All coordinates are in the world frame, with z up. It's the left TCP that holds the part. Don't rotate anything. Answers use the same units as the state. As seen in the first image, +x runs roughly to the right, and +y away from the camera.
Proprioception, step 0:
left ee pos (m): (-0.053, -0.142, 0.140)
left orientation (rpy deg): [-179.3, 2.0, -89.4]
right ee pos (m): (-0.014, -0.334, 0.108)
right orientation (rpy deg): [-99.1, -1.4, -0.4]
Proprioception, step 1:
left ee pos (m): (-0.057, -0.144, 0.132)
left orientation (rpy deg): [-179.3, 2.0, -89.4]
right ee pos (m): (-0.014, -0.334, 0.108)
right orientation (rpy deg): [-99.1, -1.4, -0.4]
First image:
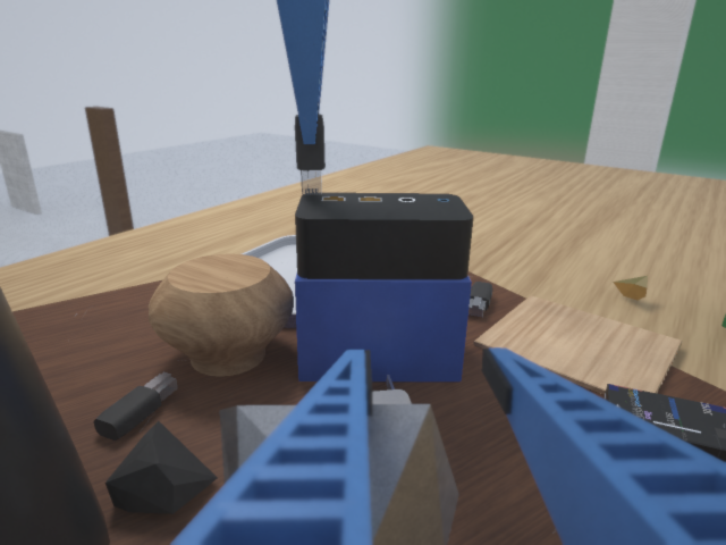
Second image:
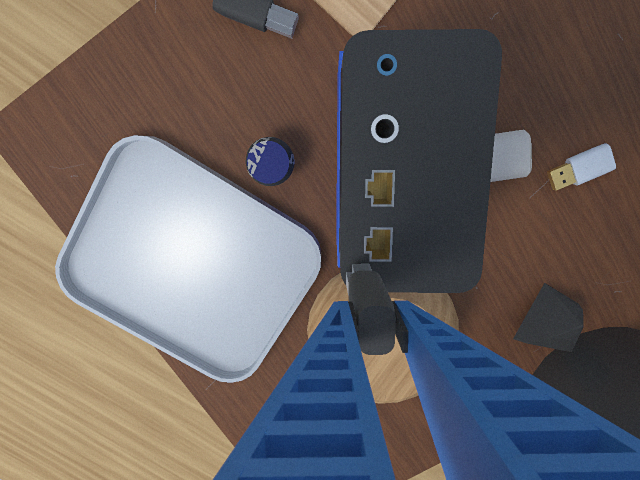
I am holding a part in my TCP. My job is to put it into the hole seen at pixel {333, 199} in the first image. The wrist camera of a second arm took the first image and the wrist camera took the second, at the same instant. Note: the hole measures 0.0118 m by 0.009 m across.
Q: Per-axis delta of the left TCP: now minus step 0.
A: (-0.004, -0.002, -0.008)
